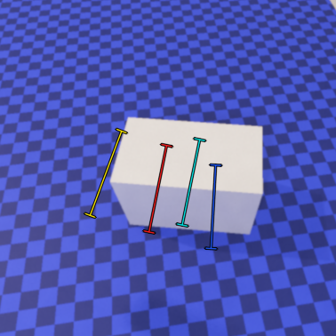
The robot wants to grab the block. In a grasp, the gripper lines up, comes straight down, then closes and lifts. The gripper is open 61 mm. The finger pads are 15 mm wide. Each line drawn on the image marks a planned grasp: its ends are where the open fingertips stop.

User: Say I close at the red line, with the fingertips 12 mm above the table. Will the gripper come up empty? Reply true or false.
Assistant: false
